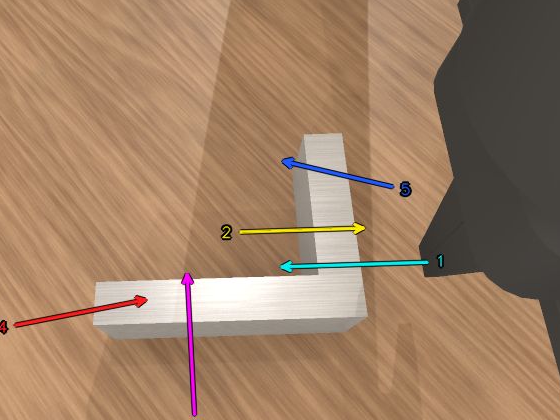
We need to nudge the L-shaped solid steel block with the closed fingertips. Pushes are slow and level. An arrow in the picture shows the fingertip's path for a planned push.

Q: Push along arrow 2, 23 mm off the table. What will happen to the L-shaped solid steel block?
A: It slides, and turns clockwise by about 5° (seen from above).
